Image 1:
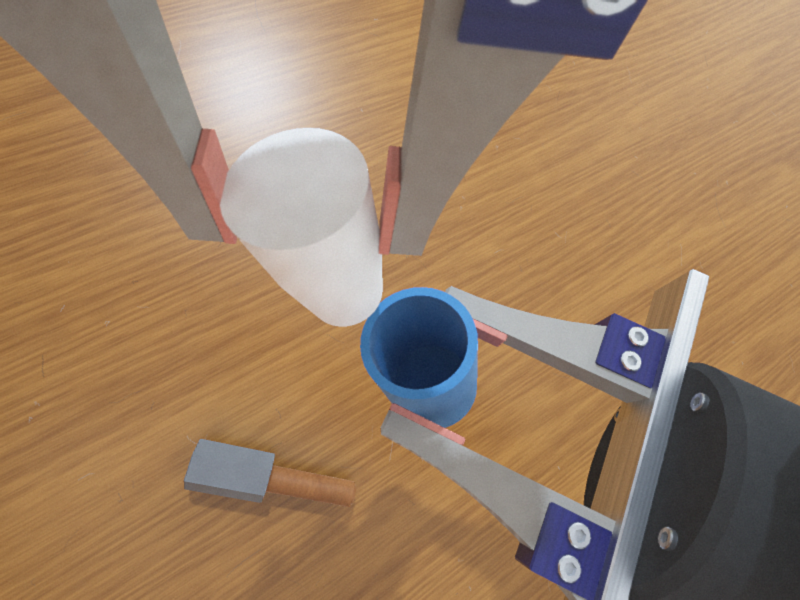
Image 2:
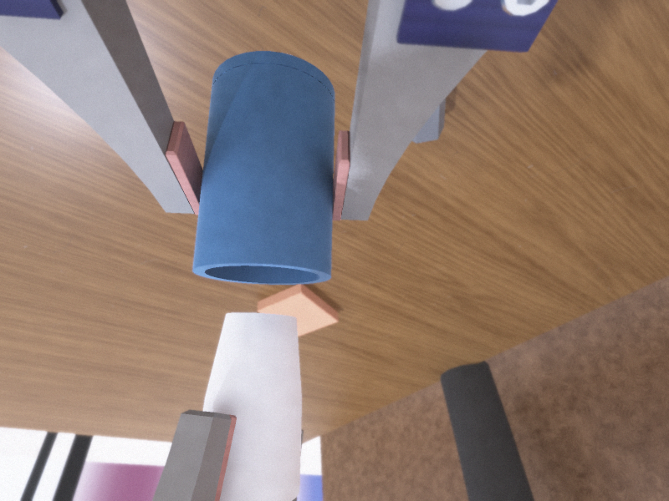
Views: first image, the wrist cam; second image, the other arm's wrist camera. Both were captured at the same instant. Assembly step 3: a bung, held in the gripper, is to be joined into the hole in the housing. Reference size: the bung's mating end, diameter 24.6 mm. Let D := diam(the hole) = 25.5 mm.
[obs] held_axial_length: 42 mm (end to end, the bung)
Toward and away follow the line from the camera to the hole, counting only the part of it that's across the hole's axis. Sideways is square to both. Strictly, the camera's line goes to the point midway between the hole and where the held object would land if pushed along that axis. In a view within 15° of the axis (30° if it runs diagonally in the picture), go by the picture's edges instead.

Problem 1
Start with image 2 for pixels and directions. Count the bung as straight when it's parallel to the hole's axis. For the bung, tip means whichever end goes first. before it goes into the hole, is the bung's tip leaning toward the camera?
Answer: no

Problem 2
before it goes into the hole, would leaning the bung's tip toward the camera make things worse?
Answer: no

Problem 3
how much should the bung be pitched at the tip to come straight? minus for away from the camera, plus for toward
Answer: +2°

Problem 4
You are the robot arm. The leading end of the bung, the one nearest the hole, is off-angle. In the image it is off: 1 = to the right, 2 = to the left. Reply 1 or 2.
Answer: 1

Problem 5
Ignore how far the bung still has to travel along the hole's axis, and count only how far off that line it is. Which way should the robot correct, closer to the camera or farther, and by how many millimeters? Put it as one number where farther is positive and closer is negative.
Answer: -21 mm

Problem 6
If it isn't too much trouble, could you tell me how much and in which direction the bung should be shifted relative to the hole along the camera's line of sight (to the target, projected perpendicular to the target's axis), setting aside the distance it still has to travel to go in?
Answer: 21 mm toward the camera

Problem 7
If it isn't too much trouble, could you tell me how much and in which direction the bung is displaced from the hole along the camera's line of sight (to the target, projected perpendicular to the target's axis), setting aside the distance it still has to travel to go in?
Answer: 21 mm away from the camera
